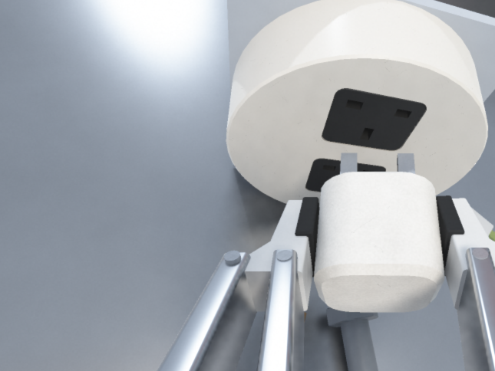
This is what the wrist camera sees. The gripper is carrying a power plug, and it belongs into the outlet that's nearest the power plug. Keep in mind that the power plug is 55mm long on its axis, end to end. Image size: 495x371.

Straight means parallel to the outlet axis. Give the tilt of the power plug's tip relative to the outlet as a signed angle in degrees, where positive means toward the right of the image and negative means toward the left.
+3°
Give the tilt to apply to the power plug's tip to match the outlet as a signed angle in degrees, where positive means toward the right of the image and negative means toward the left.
-3°
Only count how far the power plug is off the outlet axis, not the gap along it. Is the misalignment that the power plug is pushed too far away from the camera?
No
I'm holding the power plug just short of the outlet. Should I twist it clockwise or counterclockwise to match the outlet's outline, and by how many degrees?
Clockwise, 17 degrees.
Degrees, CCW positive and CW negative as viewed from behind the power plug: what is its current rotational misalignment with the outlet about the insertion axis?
17°
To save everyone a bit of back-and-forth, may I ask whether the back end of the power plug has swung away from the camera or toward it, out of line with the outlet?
Toward
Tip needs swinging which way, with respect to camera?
Toward the camera.
